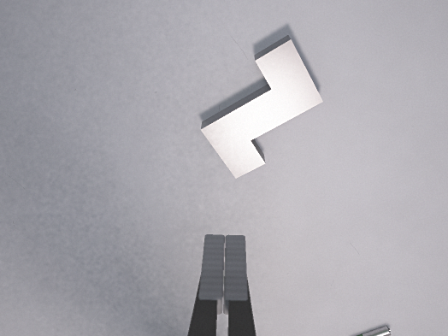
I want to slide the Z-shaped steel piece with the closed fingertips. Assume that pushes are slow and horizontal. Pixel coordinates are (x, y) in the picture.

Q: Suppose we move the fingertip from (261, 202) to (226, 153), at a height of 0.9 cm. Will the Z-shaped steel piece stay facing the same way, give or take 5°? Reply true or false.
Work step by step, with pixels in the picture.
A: In the picture, it goes mostly up.
The center of mass is at (260, 112).
The push's line passes left of the center of mass.
Pushing up, left of the center of mass, turns it clockwise.
Answer: false
